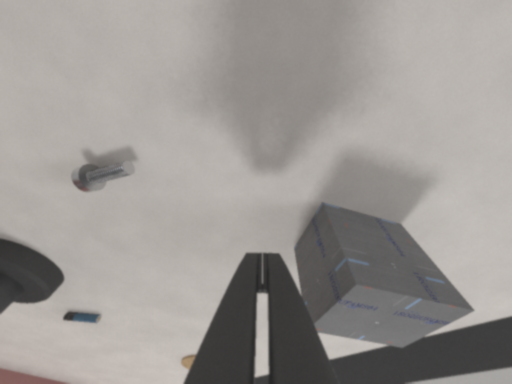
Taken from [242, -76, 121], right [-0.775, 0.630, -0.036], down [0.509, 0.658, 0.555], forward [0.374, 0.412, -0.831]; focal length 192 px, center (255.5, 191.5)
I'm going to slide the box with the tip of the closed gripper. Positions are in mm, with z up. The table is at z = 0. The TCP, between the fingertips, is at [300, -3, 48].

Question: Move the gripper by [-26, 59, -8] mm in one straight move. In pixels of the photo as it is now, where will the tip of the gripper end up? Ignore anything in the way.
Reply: [344, 275]

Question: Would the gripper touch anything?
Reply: Yes.

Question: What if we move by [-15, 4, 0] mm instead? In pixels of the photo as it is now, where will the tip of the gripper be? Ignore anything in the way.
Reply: [288, 248]

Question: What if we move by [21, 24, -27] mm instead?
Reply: [261, 252]

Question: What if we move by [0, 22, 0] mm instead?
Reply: [283, 272]
